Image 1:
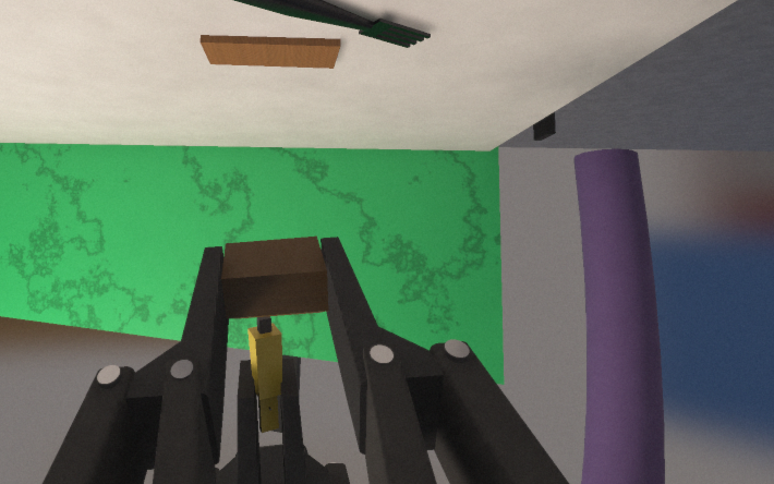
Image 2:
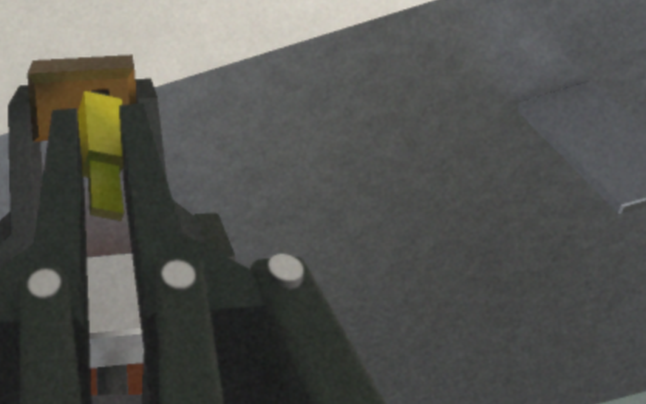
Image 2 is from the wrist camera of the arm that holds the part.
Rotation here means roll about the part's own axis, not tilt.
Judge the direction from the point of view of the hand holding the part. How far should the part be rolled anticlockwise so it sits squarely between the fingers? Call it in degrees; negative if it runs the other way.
19
